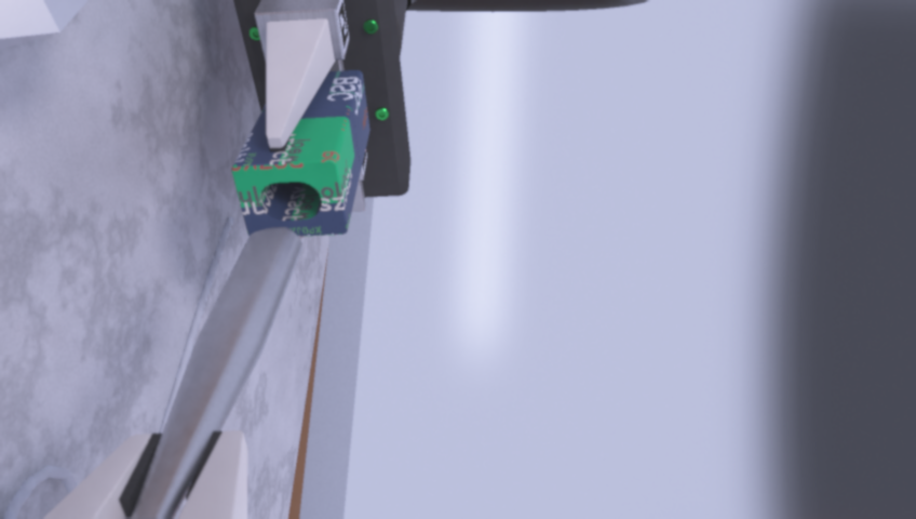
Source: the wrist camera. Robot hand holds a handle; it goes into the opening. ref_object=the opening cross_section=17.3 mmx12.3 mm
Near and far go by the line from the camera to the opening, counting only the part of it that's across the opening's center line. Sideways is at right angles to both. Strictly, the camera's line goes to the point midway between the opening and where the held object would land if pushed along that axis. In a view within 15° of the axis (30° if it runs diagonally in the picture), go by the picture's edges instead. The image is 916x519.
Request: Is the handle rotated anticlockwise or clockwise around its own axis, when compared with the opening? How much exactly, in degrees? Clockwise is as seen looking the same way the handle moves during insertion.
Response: Anticlockwise, 3°
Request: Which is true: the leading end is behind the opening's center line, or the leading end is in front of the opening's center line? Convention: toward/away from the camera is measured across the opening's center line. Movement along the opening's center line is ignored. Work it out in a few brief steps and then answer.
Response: Leading end at (278, 236), opening at (290, 201)
Gap along the axis ≈ 25.5 mm
Pushed straight in, it lands at (297, 185)
Its miss has a component of 16.8 px toward the viewer
Scale that way ≈ 3.07 px/mm
Offset = 16.8 / 3.07 = 5.5 mm
So: In front
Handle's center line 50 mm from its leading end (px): (215, 377)
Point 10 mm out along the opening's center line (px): (283, 220)
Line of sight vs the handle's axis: 36°
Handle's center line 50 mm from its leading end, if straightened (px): (227, 379)
